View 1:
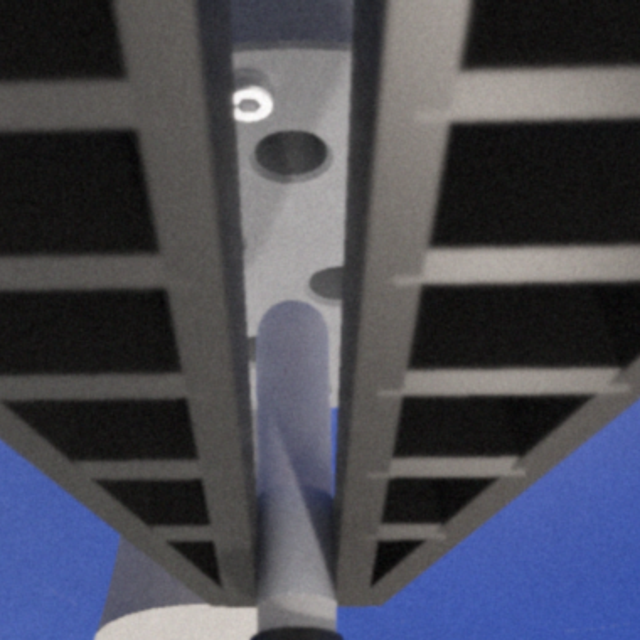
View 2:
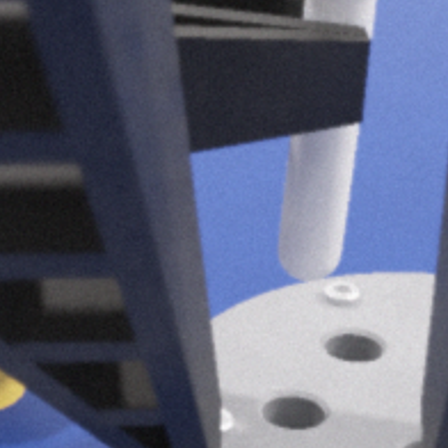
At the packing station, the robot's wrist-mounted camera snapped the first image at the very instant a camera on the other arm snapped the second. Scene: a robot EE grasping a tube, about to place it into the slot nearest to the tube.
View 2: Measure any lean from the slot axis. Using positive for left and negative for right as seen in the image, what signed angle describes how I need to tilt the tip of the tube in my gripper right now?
-2°
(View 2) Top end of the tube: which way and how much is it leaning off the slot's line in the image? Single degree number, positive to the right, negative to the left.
2°
